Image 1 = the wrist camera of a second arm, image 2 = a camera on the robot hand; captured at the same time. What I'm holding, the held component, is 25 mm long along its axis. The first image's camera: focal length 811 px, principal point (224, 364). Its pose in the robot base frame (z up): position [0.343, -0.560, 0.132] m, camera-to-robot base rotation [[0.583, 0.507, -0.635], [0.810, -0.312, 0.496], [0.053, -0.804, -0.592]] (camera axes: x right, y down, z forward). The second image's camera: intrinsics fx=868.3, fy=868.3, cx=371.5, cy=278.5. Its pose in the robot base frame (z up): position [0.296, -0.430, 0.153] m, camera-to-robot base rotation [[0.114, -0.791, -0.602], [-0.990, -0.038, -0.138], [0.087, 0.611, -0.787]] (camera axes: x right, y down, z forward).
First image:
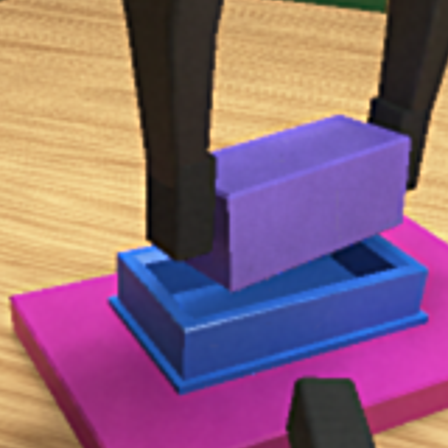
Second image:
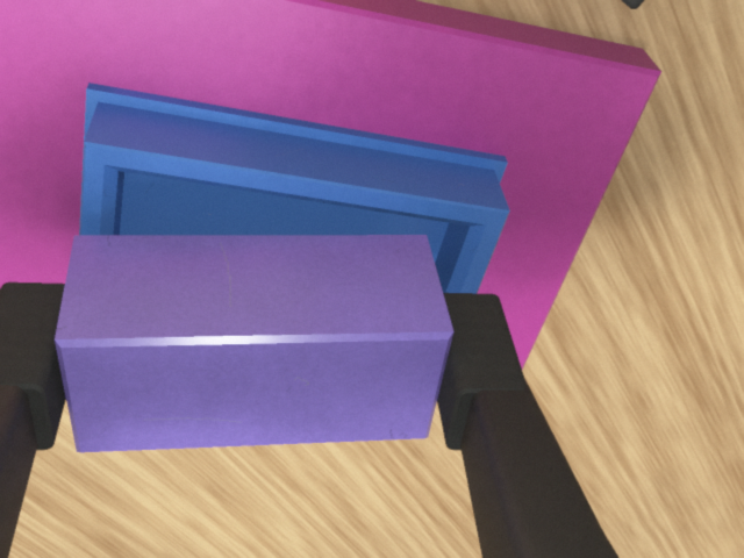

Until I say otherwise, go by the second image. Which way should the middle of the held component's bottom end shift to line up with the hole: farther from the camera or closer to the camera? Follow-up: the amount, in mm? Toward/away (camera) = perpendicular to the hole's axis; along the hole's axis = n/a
Closer, 1 mm
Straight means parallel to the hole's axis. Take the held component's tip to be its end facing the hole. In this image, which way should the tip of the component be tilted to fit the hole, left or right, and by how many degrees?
Right, 3 degrees
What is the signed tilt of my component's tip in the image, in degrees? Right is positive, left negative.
-3°
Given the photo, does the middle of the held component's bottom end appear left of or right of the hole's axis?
Left
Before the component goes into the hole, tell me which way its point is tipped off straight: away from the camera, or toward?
Toward
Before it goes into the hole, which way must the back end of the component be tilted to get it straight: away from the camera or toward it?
The back end must be tilted 5° toward the camera.
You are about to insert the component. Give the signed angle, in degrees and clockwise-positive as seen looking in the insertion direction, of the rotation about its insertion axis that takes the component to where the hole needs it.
+8°
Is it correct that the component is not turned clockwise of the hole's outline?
Yes
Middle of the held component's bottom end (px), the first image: (289, 241)
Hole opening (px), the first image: (273, 260)
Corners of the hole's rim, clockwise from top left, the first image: (143, 257), (336, 216), (400, 262), (195, 313)
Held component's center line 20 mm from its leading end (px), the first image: (290, 167)
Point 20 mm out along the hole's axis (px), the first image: (280, 188)
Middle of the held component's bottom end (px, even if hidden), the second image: (254, 289)
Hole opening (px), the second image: (286, 273)
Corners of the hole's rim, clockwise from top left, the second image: (116, 177), (472, 232), (427, 353), (105, 313)
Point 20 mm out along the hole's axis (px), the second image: (287, 349)
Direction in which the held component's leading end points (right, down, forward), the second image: [-0.13, -0.67, 0.73]
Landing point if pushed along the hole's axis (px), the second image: (255, 276)
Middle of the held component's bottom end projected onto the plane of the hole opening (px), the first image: (288, 253)
